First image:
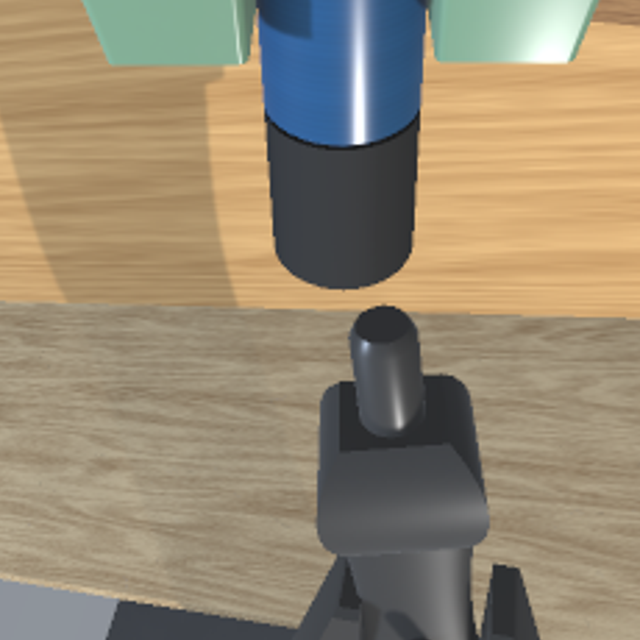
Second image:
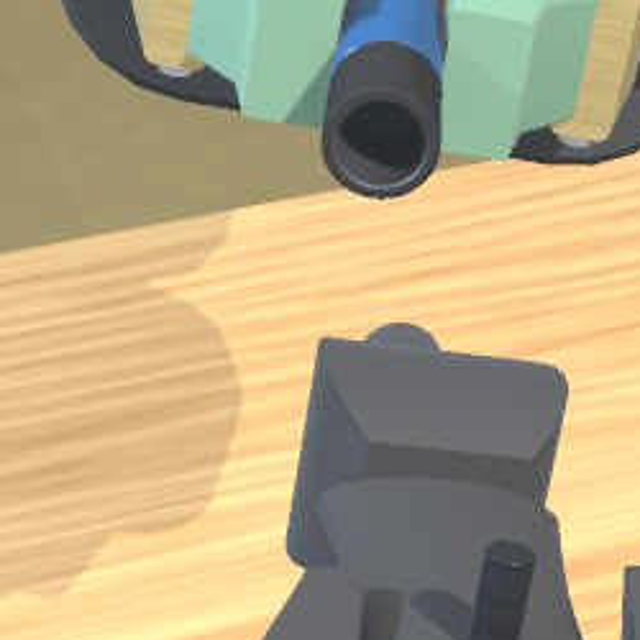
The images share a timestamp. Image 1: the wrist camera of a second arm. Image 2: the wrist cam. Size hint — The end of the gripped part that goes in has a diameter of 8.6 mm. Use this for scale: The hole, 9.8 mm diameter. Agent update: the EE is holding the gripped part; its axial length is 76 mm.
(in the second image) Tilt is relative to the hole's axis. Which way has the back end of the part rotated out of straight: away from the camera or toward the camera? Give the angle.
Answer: Toward the camera, 6.2°
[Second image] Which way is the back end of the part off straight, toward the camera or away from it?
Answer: Toward the camera, by 6.2°.
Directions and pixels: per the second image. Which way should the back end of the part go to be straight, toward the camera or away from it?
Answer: Away from the camera, by 6.2°.
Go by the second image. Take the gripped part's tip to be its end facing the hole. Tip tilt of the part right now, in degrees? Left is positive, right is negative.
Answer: +6.7°
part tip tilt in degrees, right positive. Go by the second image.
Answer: -6.7
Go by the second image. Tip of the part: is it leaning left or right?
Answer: Left.
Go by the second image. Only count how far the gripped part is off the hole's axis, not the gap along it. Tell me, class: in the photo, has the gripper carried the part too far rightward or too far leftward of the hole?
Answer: It has carried it too far rightward.
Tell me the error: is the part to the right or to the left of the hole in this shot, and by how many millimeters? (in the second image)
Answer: To the right, 3.4 millimeters
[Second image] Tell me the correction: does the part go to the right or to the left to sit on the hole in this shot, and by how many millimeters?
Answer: To the left, 3.4 millimeters
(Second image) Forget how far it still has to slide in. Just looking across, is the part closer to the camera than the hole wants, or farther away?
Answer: farther away
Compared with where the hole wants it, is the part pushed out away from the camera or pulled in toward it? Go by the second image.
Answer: Pushed out
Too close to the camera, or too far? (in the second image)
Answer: Too far.
